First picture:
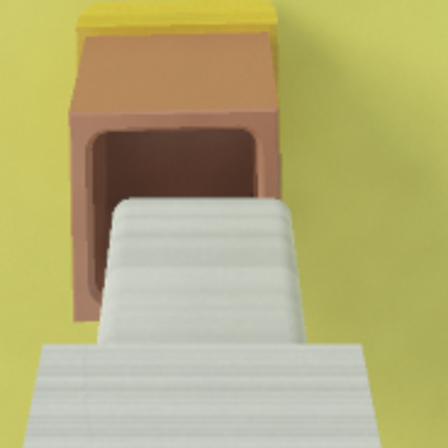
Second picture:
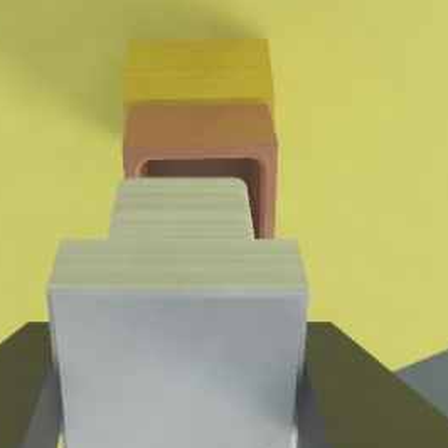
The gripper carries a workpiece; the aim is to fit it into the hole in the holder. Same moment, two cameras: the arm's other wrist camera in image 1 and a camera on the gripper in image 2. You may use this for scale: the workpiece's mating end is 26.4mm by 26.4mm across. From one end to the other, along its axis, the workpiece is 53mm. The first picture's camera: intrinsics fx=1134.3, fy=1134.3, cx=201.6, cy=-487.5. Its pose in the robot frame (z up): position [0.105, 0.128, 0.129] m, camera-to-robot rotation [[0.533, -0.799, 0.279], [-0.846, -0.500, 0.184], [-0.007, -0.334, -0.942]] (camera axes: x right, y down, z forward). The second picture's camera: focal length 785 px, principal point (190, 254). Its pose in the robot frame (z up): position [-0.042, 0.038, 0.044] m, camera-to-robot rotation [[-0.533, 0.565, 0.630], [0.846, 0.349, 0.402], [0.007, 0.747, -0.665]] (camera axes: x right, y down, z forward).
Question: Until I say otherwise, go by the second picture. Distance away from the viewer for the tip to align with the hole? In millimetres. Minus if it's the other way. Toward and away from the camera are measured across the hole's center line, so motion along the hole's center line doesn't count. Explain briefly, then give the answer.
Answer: The second picture: tip at (181, 233), hole at (201, 215)
The first picture: tip at (202, 283), hole at (175, 216)
Let g be the gap along the axis, d the offset away from the second picture's camera, and s the offset to the right in the second picture
s ≈ -4.2 mm
In the second picture it looks 3.7 mm out along the axis: 0.44 g + 0.9 d + 0.02 s = 3.7
In the first picture it looks 8.3 mm out along the axis: 0.53 g - 0.85 d + 0.04 s = 8.3
Solving: g = 12.7 mm, d = -2.0 mm
Answer: +2.0
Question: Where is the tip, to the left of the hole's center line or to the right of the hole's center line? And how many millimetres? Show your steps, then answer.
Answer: Tip at (181, 233), hole at (201, 215)
Gap along the axis ≈ 12.8 mm
Pushed straight in, it lands at (182, 207)
Its miss has a component of 18.8 px to the left
Scale that way ≈ 4.44 px/mm
Offset = 18.8 / 4.44 = 4.2 mm
Answer: Left, 4.2 mm
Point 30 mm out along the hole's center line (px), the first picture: (170, 355)
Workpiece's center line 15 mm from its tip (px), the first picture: (202, 358)
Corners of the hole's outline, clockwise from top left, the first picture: (90, 135), (256, 131), (260, 297), (94, 301)
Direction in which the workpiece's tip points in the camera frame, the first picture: [0.00, 0.00, 1.00]
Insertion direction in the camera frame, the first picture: [0.00, 0.00, 1.00]
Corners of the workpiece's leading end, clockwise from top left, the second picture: (121, 180), (241, 180), (238, 283), (126, 283)
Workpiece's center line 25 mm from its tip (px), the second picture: (180, 296)
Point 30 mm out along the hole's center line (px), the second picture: (203, 284)
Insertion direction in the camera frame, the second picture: [0.00, -0.48, 0.88]
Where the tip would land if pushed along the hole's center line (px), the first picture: (202, 229)
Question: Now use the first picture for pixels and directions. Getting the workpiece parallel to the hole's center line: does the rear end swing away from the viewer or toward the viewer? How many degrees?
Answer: 0 deg
